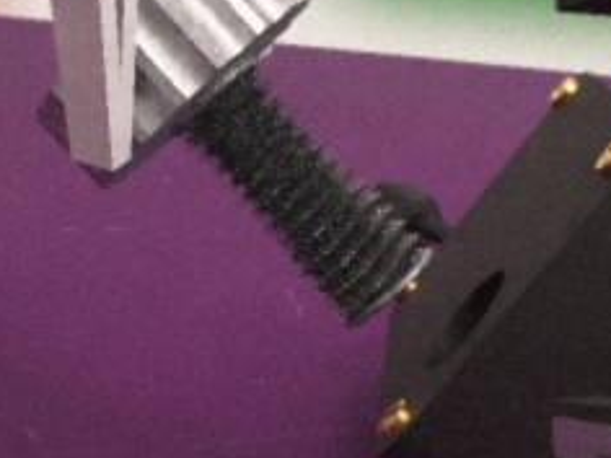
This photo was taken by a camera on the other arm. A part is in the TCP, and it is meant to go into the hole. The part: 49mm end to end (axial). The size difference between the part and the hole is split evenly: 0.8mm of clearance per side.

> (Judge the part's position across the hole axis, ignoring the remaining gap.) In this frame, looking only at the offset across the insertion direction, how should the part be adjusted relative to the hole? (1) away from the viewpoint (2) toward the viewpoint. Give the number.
1
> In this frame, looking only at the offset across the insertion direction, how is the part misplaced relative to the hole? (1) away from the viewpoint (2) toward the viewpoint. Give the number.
2
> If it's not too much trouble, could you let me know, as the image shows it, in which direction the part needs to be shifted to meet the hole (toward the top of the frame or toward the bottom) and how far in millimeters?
Toward the top of the frame, 3 mm
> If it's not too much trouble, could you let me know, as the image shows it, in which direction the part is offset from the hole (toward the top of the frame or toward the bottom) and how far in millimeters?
Toward the bottom of the frame, 3 mm
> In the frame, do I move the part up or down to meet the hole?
up
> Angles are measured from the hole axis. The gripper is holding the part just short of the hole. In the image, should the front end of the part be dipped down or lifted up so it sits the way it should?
up
